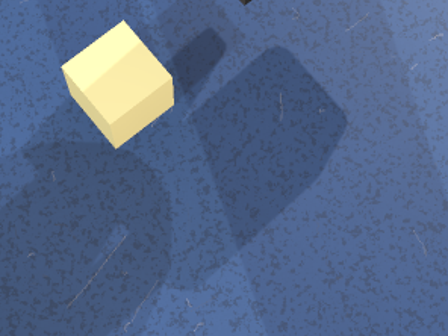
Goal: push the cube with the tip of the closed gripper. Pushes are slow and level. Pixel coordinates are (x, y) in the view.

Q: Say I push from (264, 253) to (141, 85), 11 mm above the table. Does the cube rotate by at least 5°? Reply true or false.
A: true
